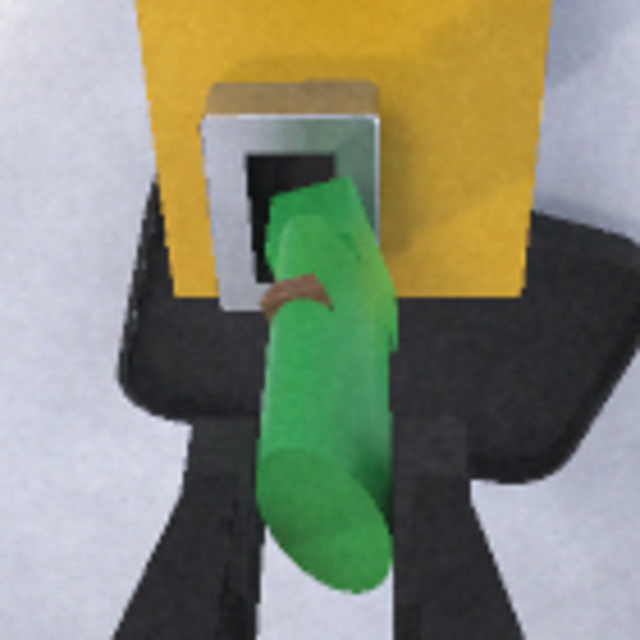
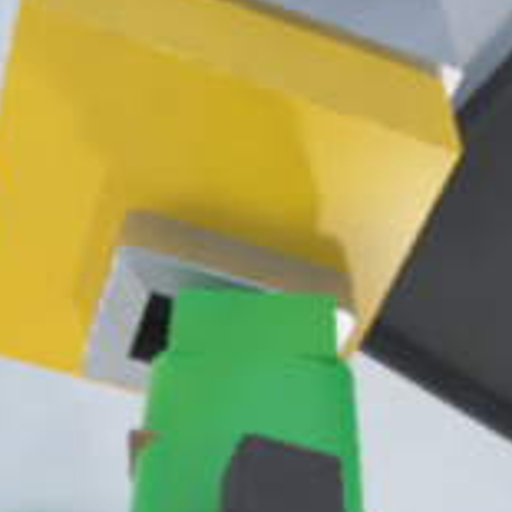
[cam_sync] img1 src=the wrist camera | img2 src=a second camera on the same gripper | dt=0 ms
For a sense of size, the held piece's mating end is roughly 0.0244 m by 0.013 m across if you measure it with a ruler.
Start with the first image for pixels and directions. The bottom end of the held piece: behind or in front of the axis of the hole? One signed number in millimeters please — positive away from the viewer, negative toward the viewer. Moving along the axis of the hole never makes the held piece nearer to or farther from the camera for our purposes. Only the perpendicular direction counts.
4
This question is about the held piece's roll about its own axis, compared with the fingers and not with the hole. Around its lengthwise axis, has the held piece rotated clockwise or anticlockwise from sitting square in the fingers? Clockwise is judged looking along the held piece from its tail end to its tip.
Anticlockwise
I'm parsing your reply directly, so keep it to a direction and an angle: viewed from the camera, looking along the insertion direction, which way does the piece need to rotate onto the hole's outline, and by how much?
clockwise 17°
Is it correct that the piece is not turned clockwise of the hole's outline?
Yes
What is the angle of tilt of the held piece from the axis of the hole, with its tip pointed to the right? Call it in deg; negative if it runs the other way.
0
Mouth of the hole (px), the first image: (293, 220)
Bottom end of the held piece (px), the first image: (336, 242)
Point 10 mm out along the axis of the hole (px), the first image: (290, 259)
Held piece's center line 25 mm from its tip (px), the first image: (332, 346)
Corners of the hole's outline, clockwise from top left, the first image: (244, 153), (336, 152), (339, 282), (255, 283)
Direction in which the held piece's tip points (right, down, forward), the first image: [0.00, -0.66, 0.75]
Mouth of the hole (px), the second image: (215, 347)
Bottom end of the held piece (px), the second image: (254, 323)
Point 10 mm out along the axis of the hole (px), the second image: (212, 387)
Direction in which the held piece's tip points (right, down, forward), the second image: [0.00, -0.66, 0.75]
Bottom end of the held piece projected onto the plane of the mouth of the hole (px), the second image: (254, 323)
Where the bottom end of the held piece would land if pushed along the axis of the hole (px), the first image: (336, 241)
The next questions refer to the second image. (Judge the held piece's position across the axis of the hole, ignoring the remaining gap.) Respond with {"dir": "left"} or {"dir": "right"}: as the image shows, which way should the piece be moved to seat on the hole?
{"dir": "left"}
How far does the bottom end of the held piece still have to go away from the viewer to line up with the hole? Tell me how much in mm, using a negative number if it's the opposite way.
5
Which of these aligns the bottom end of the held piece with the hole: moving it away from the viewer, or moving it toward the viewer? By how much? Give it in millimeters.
Away, 5 mm
